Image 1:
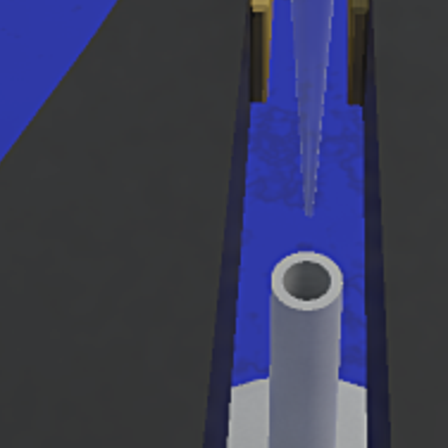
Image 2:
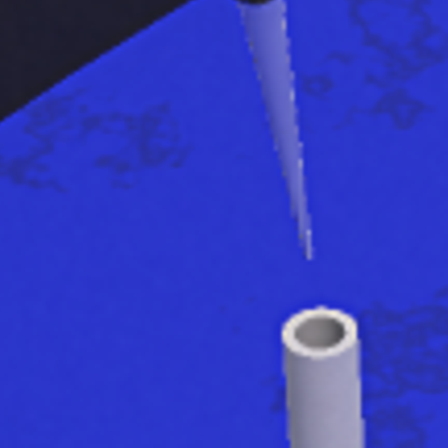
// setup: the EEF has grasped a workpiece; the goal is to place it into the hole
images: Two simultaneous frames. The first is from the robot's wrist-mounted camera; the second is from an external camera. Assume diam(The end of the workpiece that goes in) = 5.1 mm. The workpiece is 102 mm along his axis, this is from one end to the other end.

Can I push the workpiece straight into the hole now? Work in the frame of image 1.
No. Swing the workpiece's upper end 6 degrees to the far side, pivoting on its tip. Move the workpiece 1 mm to the far side. Then push it straight in.
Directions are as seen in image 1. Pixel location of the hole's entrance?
[306, 280]
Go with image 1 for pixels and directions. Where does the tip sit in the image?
[308, 213]
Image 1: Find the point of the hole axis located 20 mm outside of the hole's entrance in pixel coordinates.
[310, 157]
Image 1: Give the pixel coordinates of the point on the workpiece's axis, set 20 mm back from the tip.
[310, 95]
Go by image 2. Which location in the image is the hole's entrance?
[320, 332]
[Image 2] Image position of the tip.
[308, 256]
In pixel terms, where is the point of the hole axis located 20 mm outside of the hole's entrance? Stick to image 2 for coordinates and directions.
[312, 201]
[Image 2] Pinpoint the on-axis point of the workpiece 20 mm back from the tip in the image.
[284, 127]
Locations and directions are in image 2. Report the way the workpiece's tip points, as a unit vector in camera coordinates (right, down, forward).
[0.05, 0.73, 0.69]
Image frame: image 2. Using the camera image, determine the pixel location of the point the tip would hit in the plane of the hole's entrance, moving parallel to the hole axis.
[313, 335]
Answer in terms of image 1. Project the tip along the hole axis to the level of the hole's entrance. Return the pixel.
[306, 286]
